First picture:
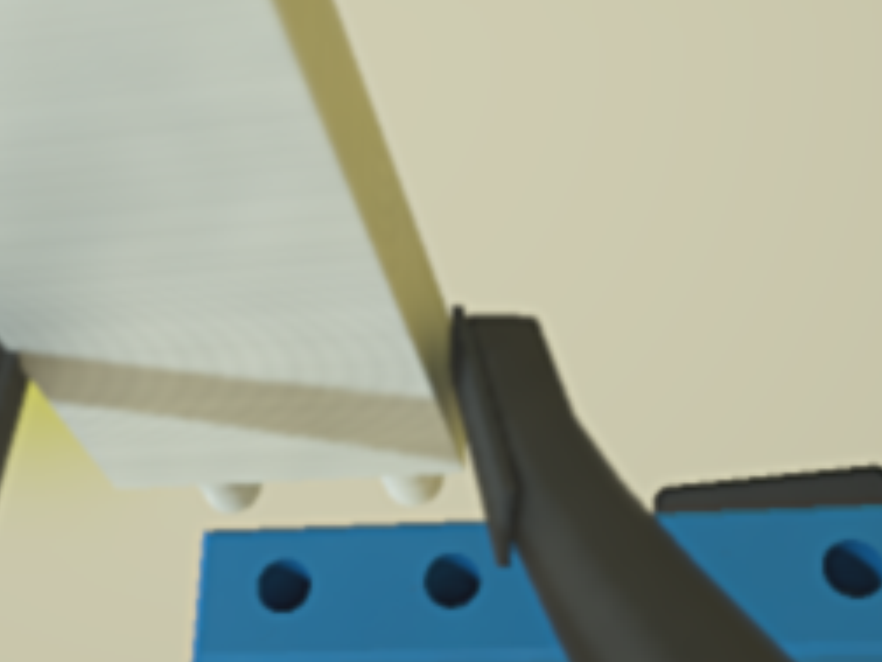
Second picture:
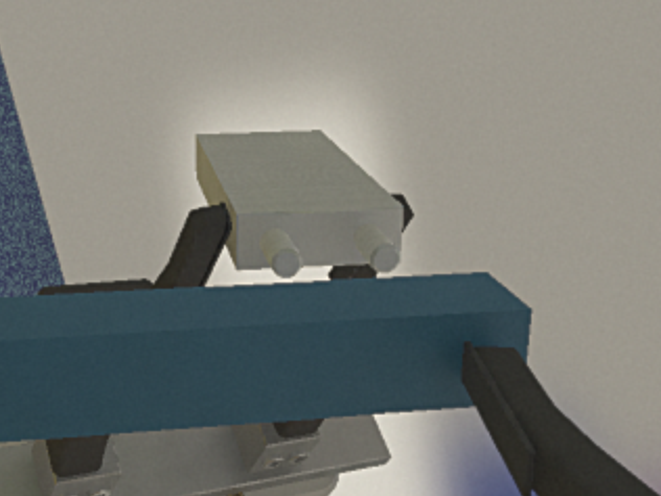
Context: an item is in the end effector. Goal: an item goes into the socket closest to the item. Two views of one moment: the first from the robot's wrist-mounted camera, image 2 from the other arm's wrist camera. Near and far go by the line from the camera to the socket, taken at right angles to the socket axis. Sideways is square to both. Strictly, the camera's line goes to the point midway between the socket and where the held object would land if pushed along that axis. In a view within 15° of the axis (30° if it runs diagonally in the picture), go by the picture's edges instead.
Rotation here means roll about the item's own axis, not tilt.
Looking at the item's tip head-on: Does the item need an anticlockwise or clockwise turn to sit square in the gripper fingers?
clockwise
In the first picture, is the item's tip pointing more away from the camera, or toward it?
away
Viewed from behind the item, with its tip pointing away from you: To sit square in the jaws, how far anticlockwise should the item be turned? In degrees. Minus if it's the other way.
+4
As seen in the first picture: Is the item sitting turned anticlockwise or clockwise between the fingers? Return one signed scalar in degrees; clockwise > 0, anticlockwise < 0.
+4
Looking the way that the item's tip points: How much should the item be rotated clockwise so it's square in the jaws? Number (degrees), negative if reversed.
-4
